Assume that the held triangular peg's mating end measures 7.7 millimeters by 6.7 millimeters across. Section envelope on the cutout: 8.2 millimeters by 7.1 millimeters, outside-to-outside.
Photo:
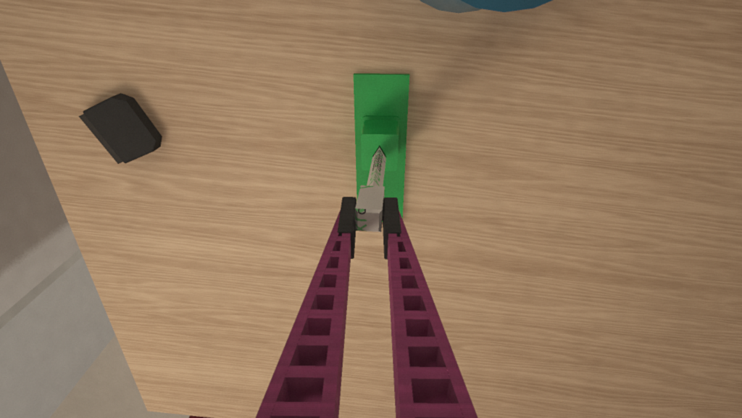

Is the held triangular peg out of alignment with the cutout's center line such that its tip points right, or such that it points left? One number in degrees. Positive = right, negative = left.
+2
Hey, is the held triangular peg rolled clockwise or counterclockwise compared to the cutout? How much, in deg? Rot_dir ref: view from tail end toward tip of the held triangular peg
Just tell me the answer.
1° clockwise
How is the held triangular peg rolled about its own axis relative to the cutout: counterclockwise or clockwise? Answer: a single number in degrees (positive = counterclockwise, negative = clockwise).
-1
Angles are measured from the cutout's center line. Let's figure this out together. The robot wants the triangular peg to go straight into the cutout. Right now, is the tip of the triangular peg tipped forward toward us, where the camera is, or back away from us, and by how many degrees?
Back away from us, 2 degrees.
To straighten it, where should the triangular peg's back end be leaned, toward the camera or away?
It should be leaned away from the camera.
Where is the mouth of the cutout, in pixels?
(379, 153)
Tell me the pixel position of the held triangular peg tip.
(379, 154)
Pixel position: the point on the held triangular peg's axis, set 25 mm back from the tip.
(376, 172)
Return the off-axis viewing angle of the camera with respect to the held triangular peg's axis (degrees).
22
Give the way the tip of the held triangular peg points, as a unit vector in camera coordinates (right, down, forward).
[0.08, -0.50, 0.86]
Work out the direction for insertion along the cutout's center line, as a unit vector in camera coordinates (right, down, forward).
[0.05, -0.53, 0.85]
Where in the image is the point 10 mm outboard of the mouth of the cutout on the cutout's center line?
(378, 160)
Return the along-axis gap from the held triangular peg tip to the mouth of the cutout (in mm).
1.4
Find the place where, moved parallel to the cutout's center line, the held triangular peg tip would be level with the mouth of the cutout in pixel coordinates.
(379, 153)
